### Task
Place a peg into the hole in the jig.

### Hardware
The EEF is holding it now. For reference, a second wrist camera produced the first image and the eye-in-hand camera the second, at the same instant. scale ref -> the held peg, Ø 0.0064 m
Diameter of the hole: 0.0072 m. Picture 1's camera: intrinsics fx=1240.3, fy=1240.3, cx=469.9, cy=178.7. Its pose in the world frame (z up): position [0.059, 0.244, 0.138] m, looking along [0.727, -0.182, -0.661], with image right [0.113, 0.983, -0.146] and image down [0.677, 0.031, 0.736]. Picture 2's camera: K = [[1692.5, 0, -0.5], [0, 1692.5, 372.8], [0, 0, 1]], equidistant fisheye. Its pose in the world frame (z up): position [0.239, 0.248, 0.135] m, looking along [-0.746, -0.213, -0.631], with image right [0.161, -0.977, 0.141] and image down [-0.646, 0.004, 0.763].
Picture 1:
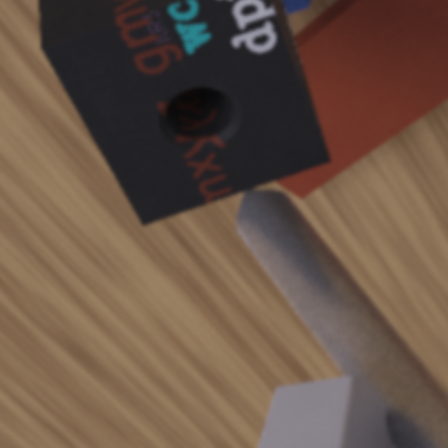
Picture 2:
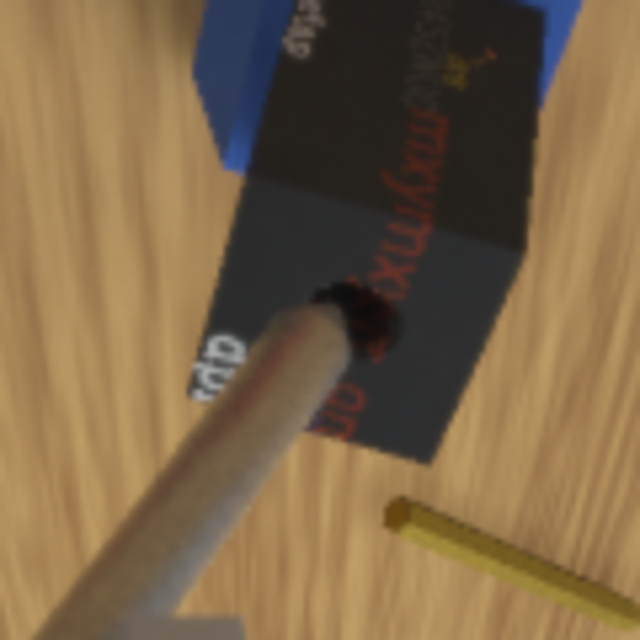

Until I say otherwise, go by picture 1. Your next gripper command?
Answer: Tilt the peg's rear end 16.1 degrees left and 4.6 degrees farther from the camera, pivoting on its tip. Move the peg 3.3 mm left and 6.5 mm closer to the camera. Then guide it straight in.
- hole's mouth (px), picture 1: [200, 118]
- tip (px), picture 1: [249, 196]
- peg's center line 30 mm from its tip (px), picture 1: [386, 372]
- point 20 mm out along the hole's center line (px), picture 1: [226, 250]
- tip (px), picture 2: [332, 311]
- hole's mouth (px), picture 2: [349, 321]
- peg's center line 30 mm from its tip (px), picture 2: [128, 592]
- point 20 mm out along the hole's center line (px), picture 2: [308, 513]
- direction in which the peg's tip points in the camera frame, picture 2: [0.55, -0.62, 0.56]
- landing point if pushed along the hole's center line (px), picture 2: [344, 253]
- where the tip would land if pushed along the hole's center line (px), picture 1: [240, 156]
